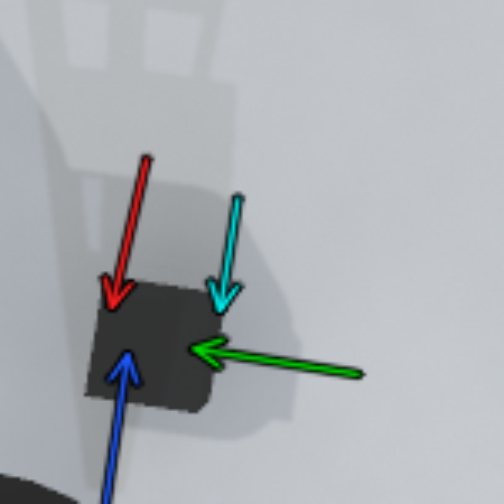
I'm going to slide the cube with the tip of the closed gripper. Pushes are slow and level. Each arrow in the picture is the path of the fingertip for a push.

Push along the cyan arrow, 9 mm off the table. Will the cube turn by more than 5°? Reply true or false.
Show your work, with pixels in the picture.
The push goes from (237, 198) to (220, 310).
In the picture, it goes mostly down.
The center of mass is at (157, 343).
The push's line passes right of the center of mass.
Pushing down, right of the center of mass, turns it clockwise.
Answer: true
